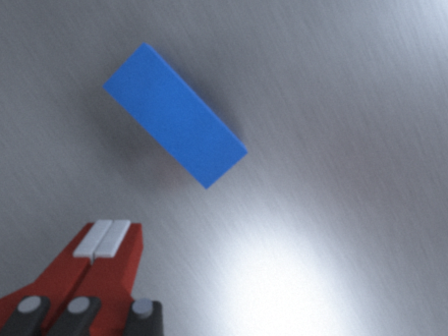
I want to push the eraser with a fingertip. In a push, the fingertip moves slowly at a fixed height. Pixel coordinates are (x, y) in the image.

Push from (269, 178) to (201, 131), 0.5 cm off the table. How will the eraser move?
It slides along with almost no turn.

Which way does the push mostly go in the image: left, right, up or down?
left
